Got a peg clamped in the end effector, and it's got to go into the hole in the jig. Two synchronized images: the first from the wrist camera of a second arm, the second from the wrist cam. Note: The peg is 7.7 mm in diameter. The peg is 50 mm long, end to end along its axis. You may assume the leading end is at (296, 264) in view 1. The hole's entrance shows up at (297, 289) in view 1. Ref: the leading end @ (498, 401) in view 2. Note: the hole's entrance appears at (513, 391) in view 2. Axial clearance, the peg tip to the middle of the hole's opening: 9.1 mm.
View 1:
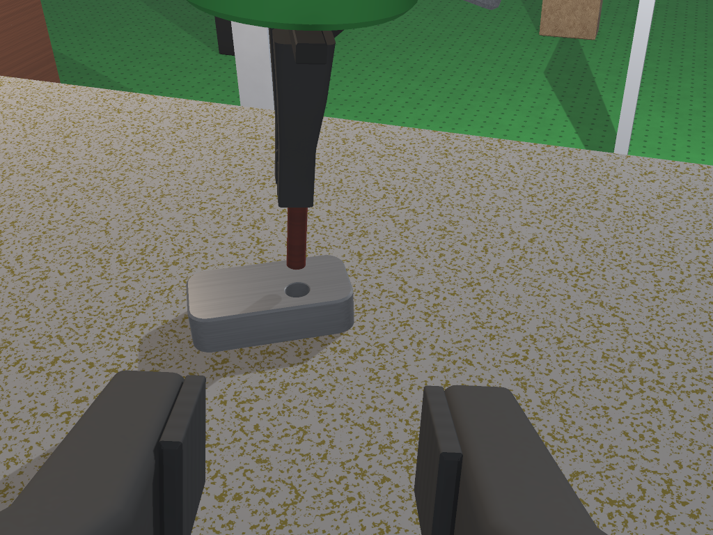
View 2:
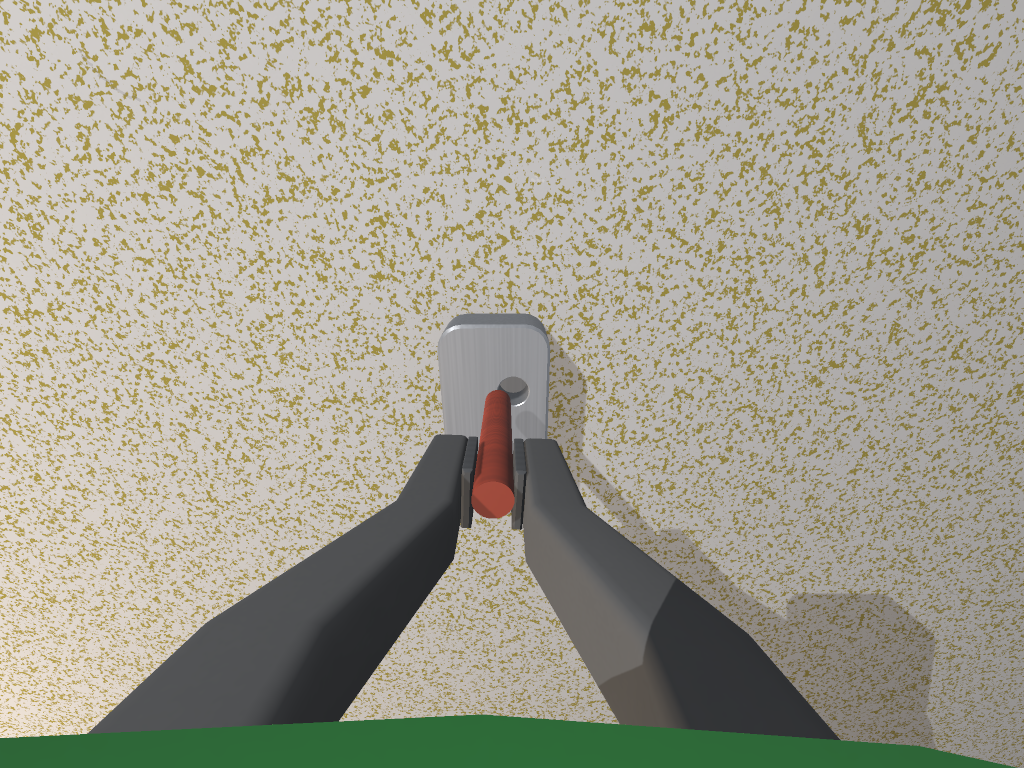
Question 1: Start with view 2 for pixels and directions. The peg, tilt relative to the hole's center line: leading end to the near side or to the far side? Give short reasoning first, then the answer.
If it were straight, the peg would be seen about 26° from end-on
It's seen about 20° from end-on
Its back end leans 26 - 20 = 6° to the near side, so its leading end points to the far side
Final answer: Far side

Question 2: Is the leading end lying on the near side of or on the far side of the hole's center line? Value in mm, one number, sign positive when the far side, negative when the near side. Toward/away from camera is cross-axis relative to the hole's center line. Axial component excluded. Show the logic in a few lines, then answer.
View 2: leading end at (498, 401), hole at (513, 391)
View 1: leading end at (296, 264), hole at (297, 289)
Let g be the gap along the axis, d the offset away from view 2's camera, and s the offset to the right in view 2
s ≈ -4.7 mm
In view 2 it looks 3.0 mm out along the axis: 0.41 g + 0.91 d + 0.04 s = 3.0
In view 1 it looks 10.2 mm out along the axis: 0.82 g - 0.03 d - 0.58 s = 10.2
Solving: g = 9.1 mm, d = -0.6 mm
Final answer: -0.6

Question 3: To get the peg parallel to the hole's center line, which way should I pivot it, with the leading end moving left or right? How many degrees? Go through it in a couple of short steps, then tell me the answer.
Leading end at (498, 401)
50 mm back along its center line: (493, 499)
If it were straight, that would be at (489, 519)
The difference has a component of 3.2 px right
At about 5.53 px/mm, that's 3.2 / 5.53 = 0.6 mm
Its back end leans asin(0.6 / 50) = 1° that way, so its leading end points left
Final answer: 1° right
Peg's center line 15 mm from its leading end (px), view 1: (297, 232)
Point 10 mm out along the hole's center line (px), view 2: (513, 405)
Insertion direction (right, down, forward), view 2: [-0.01, -0.39, 0.92]
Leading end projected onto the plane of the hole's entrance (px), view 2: (498, 389)
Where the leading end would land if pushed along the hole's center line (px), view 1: (297, 282)

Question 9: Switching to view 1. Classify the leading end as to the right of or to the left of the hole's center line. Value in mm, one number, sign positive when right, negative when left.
0.3
